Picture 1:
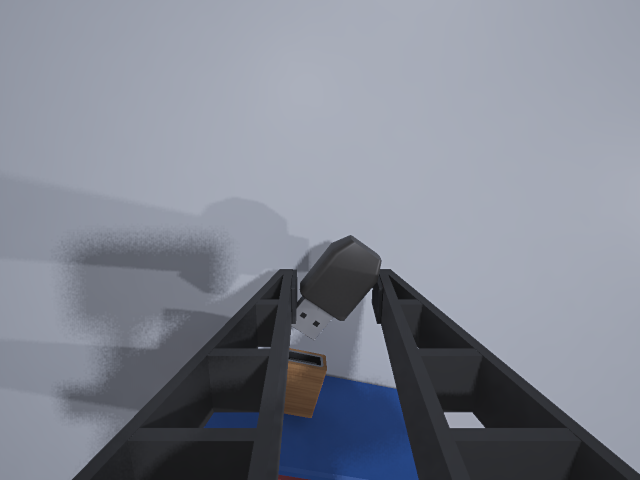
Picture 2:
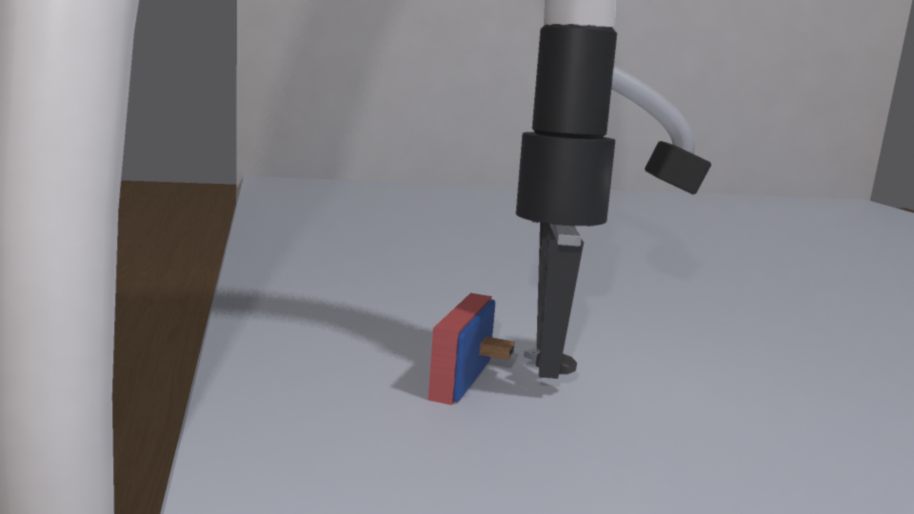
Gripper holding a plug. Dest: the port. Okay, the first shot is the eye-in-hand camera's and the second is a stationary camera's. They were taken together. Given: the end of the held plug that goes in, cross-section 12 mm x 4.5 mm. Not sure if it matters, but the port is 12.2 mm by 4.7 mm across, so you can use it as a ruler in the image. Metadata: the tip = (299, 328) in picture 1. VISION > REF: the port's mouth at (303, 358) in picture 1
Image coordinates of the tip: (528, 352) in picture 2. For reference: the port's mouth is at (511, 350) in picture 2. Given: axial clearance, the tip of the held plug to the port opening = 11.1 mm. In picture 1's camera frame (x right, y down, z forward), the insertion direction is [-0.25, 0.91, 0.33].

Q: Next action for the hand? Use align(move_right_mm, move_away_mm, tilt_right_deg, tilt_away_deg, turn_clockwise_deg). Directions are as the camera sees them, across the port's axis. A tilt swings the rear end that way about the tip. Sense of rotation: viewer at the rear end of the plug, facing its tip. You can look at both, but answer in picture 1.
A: align(4.2, 0.4, -21, -5, -2)
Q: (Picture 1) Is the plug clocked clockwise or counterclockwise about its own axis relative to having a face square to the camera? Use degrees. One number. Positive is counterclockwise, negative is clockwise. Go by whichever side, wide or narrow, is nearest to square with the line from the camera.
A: 18.0
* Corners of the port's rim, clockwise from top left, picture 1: (286, 350), (320, 357), (321, 365), (286, 359)
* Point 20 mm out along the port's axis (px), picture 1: (318, 309)
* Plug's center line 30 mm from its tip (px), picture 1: (354, 261)
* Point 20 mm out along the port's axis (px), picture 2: (539, 355)
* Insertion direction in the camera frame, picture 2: [-0.95, -0.15, 0.27]
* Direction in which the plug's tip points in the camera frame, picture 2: [-0.77, -0.24, 0.59]
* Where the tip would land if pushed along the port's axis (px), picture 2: (513, 349)
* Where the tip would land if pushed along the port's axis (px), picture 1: (292, 355)
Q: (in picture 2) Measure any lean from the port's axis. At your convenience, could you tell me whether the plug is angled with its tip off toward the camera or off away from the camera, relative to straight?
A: Away
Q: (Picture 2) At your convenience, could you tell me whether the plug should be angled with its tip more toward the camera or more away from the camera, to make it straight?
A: Toward
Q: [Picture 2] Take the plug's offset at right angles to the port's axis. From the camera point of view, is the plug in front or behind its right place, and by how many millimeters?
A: Behind, 4.0 mm
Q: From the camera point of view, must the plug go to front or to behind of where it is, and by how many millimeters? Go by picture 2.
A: To front, 4.0 mm
